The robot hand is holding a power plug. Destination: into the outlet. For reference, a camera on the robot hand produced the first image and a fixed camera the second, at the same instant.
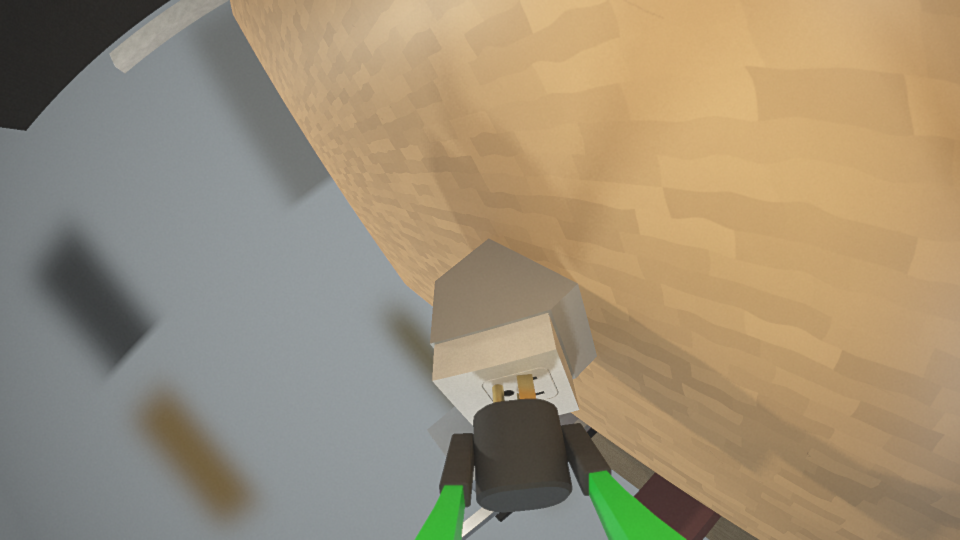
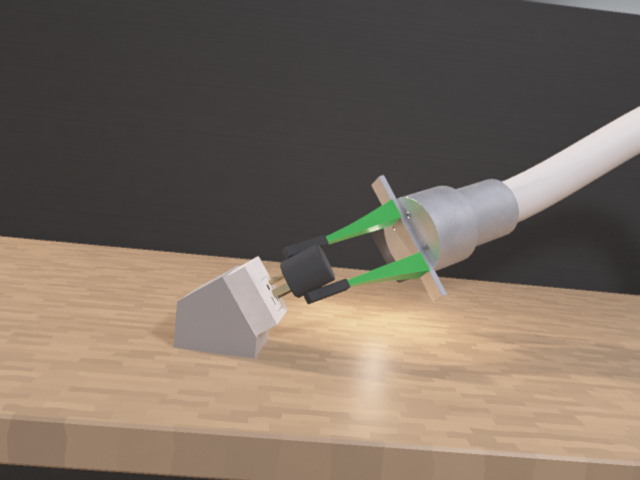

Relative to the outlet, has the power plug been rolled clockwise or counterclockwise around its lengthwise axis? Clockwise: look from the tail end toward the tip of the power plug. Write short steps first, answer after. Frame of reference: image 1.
Across its tip, its midline runs from (492, 387) to (531, 383)
Matched to the outlet, that would run from (493, 390) to (530, 380)
So it's rolled about 17° clockwise
Answer: clockwise
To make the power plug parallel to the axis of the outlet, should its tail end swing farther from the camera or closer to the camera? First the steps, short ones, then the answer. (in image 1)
If it were straight, the power plug would be seen about 57° from end-on
It's seen about 54° from end-on
Its tail end leans 57 - 54 = 3° closer to the camera, so its tip points farther from the camera
Answer: farther
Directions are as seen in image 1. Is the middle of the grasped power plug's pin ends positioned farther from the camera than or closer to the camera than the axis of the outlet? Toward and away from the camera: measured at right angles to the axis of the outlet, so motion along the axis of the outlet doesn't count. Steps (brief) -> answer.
Image 1: tip at (511, 385), outlet at (521, 390)
Image 2: tip at (272, 289), outlet at (271, 293)
Let g be the gap along the axis, d the offset away from image 1's camera, and s the offset to the right in image 1
s ≈ -3.8 mm
In image 1 it looks -2.4 mm out along the axis: 0.85 g + 0.53 d + 0.01 s = -2.4
In image 2 it looks 2.1 mm out along the axis: 0.97 g - 0.25 d - 0.04 s = 2.1
Solving: g = 0.6 mm, d = -5.4 mm
Answer: closer
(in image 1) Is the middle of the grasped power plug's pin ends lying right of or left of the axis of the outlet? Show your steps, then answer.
Tip at (511, 385), outlet at (521, 390)
Gap along the axis ≈ 0.6 mm
Pushed straight in, it lands at (511, 384)
Its miss has a component of 9.0 px left
Scale that way ≈ 2.38 px/mm
Offset = 9.0 / 2.38 = 3.8 mm
Answer: left
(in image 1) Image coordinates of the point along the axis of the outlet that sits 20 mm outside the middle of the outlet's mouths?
(526, 431)
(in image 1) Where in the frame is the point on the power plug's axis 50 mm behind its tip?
(524, 499)
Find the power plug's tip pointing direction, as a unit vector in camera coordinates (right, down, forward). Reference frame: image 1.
[-0.04, -0.59, 0.80]
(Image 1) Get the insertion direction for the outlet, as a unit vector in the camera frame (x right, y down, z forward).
[-0.03, -0.63, 0.77]
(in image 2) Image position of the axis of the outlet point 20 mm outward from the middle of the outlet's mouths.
(292, 282)
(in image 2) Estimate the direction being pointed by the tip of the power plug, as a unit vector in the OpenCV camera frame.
[-0.89, 0.45, 0.11]
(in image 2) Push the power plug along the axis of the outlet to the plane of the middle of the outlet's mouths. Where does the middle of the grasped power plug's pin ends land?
(271, 289)
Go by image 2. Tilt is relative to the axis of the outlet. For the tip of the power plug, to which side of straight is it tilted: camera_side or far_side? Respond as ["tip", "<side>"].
["tip", "camera_side"]
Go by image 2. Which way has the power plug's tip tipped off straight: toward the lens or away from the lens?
Toward the lens, by 3°.
